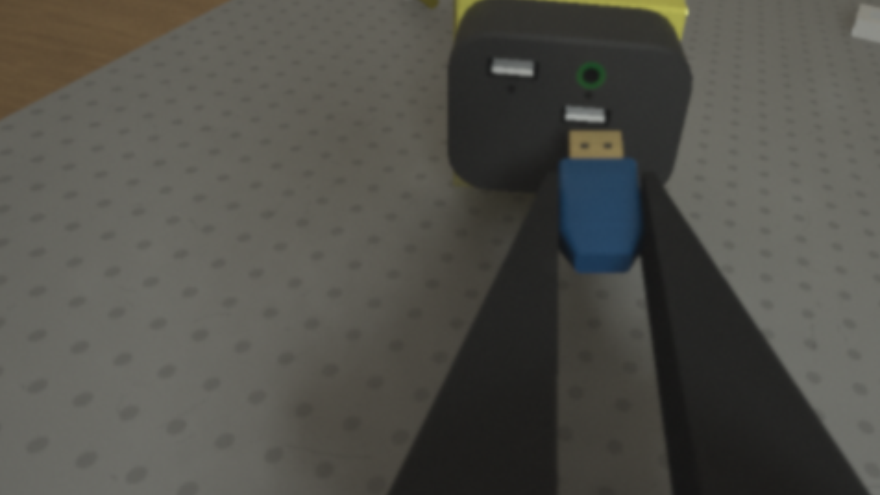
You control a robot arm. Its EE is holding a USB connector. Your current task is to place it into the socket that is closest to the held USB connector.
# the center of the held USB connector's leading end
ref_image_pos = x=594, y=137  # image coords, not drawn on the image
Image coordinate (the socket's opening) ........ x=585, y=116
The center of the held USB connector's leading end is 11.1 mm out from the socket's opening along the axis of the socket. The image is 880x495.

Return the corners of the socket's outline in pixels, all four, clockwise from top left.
x=561, y=106, x=611, y=109, x=608, y=126, x=560, y=122
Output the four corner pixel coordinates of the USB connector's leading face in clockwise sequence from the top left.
x=569, y=130, x=620, y=130, x=619, y=144, x=569, y=144
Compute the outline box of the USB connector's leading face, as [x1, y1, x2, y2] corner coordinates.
[569, 130, 620, 144]
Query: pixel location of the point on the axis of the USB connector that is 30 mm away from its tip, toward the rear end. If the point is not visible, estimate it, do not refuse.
x=601, y=232
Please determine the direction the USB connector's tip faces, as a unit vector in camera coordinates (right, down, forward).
[-0.01, -0.69, 0.72]
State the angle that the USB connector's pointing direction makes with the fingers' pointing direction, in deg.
8°
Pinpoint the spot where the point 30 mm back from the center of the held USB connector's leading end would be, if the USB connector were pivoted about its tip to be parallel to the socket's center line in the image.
x=602, y=217
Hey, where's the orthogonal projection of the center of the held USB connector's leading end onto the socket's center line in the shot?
x=587, y=139
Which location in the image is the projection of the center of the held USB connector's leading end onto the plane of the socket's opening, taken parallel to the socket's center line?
x=592, y=114
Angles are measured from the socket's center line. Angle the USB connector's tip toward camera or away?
away
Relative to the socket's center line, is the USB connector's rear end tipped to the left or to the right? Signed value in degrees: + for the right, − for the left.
-1
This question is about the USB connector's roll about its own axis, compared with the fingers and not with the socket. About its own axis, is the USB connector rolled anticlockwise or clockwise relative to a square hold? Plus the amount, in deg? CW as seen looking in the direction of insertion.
0°
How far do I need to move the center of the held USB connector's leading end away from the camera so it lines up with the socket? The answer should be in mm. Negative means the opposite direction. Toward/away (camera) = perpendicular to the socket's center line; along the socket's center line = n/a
+0.5
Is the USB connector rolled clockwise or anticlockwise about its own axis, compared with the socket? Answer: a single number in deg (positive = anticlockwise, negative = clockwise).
+6
